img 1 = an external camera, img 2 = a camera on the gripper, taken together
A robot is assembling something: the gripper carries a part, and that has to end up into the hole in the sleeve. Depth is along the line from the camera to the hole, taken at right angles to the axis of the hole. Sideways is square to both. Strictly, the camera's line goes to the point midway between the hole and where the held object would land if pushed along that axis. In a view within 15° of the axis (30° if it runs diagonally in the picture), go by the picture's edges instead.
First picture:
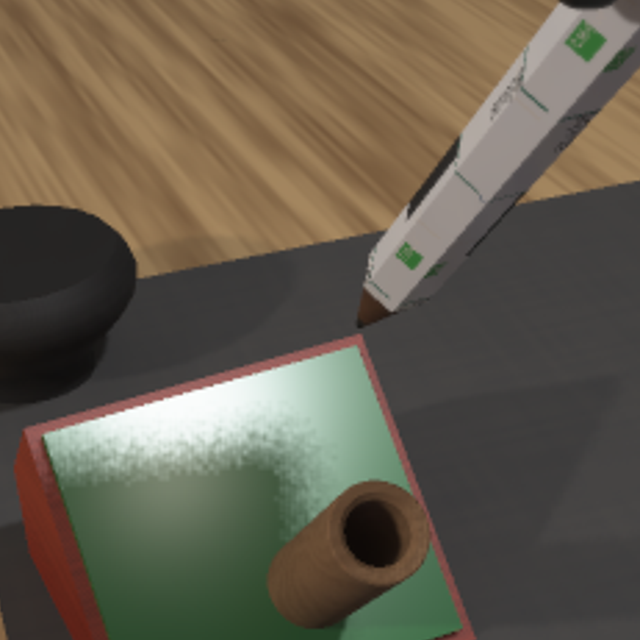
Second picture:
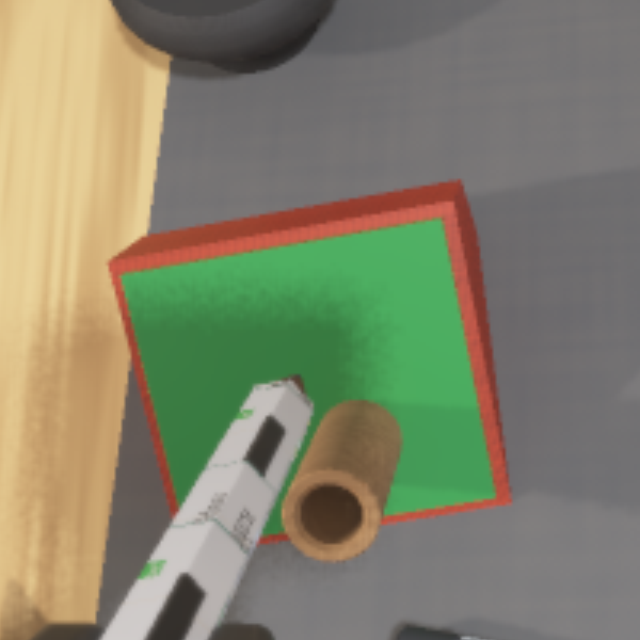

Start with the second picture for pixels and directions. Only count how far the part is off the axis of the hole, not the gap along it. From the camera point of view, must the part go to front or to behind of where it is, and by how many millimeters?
To behind, 25.5 mm
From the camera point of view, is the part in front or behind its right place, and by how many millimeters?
In front, 25.5 mm
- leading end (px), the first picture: (359, 325)
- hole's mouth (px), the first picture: (379, 531)
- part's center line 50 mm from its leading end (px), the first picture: (479, 180)
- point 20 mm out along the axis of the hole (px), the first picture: (419, 501)
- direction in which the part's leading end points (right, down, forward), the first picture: [-0.18, 0.24, 0.95]
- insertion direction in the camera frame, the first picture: [-0.16, 0.24, 0.96]
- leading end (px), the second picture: (297, 377)
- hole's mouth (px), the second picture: (331, 517)
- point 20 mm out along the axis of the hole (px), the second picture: (314, 562)
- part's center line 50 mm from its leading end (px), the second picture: (241, 485)
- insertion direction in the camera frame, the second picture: [0.02, -0.26, 0.97]
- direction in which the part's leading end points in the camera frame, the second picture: [0.01, -0.26, 0.97]
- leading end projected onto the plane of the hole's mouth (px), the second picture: (311, 352)
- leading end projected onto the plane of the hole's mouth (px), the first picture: (333, 357)
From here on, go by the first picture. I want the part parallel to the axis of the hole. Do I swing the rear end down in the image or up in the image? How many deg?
0°
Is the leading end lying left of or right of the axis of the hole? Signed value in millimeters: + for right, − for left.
-6.8
